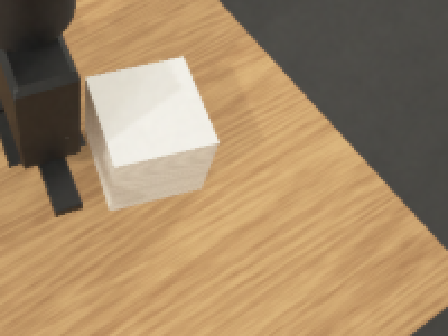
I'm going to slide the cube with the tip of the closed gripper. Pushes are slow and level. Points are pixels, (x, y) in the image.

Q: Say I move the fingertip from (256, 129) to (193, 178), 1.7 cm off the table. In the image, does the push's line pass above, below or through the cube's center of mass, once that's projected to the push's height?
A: Below it

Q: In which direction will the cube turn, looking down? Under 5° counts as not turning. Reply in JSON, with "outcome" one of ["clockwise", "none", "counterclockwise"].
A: {"outcome": "clockwise"}
